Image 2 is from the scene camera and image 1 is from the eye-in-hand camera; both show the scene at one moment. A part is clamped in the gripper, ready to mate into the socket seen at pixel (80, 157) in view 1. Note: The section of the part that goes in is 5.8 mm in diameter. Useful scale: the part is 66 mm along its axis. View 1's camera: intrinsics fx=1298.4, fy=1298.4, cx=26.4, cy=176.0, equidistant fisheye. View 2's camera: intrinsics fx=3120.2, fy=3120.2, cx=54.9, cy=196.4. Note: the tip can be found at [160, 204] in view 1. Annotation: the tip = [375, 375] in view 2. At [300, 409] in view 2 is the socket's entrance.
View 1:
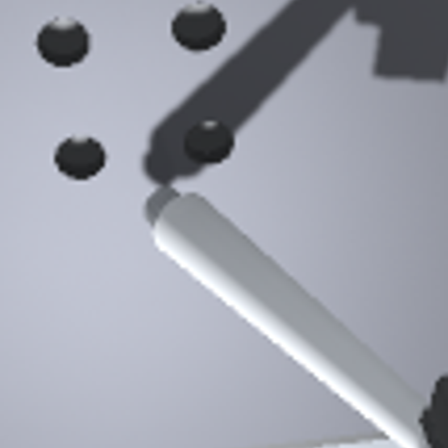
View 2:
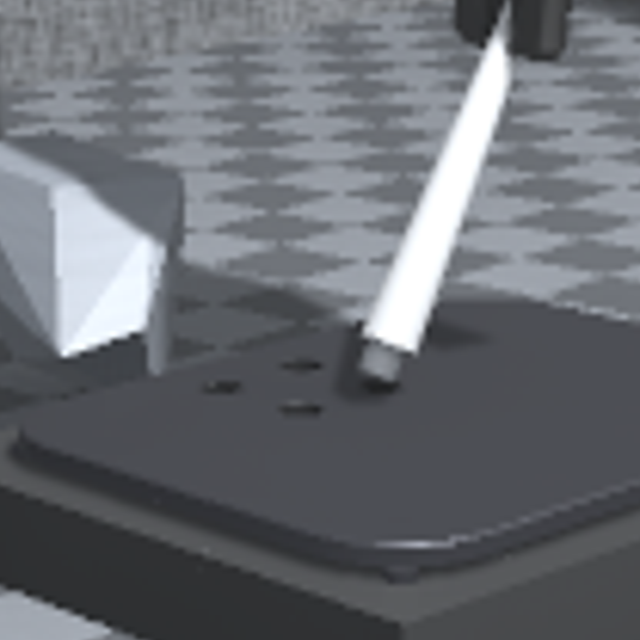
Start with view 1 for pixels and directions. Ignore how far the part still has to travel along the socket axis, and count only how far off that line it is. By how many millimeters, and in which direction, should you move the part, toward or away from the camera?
6 mm toward the camera
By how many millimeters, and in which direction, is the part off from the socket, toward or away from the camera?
6 mm away from the camera
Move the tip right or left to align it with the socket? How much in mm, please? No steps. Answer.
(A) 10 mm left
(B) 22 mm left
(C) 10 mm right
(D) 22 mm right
A
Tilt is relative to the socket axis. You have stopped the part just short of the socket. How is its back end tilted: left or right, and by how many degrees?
Right, 29°
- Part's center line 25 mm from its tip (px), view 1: [271, 299]
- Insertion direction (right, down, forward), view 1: [0.02, -0.54, 0.84]
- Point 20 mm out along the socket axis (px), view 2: [299, 283]
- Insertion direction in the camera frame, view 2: [0.03, 0.98, 0.22]
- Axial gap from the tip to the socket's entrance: 5 mm
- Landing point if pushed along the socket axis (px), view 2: [375, 404]
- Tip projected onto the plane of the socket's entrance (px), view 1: [158, 186]
